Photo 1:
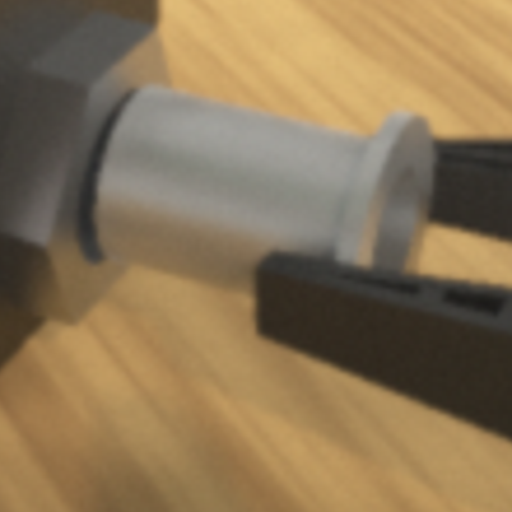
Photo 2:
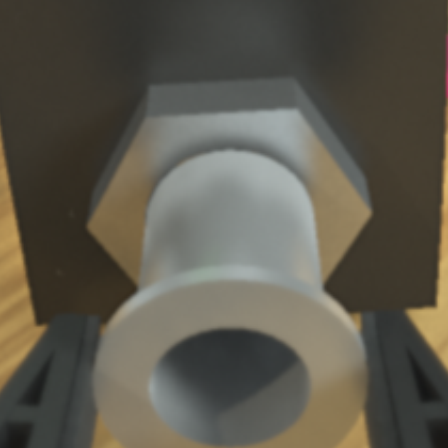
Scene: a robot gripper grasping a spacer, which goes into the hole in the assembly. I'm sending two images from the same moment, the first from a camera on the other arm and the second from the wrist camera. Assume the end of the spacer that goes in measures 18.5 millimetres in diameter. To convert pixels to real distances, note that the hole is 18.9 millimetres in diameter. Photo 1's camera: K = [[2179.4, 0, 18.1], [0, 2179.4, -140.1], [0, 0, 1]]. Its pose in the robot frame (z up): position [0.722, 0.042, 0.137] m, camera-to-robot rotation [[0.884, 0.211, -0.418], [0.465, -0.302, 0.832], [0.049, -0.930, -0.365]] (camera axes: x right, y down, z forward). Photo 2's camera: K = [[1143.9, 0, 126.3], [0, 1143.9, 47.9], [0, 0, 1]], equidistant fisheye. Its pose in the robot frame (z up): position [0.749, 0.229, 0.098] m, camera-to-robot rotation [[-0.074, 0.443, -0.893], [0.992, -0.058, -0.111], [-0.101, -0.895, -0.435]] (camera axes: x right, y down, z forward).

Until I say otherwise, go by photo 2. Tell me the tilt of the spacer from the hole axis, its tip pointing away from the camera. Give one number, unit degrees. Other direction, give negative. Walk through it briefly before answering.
Tip at [230, 223]
20 mm back along its center line: [230, 335]
If it were straight, that would be at [230, 341]
The difference has a component of 6.0 px nearer to the camera
At about 7.8 px/mm, that's 6.0 / 7.8 = 0.8 mm
Its tail end leans asin(0.8 / 20) = 2° that way, so its tip points further from the camera
Answer: 2
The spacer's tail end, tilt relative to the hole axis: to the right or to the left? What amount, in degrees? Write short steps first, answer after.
Tip at [230, 223]
20 mm back along its center line: [230, 335]
If it were straight, that would be at [230, 341]
The difference has a component of 0.3 px to the right
At about 10.4 px/mm, that's 0.3 / 10.4 = 0.0 mm
Its tail end leans asin(0.0 / 20) = 0° that way
Answer: 0°
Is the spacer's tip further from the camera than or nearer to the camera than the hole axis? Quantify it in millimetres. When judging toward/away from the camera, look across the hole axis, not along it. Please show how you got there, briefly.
Photo 2: tip at [230, 223], hole at [228, 221]
Photo 1: tip at [134, 172], hole at [117, 176]
Let g be the gap along the axis, d the offset away from photo 2's camera, and s the offset to the right in photo 2
s ≈ 0.2 mm
In photo 2 it looks 0.2 mm out along the axis: 0.57 g + 0.82 d = 0.2
In photo 1 it looks 1.6 mm out along the axis: 0.94 g + 0.16 d + 0.3 s = 1.6
Solving: g = 1.8 mm, d = -1.0 mm
Answer: 1.0 mm nearer
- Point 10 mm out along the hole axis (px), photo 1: [205, 203]
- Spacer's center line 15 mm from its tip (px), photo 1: [270, 207]
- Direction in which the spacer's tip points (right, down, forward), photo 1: [-0.89, -0.17, 0.43]
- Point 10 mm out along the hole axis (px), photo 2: [228, 275]
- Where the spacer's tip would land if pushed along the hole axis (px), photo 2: [230, 213]
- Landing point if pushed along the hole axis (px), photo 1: [118, 167]
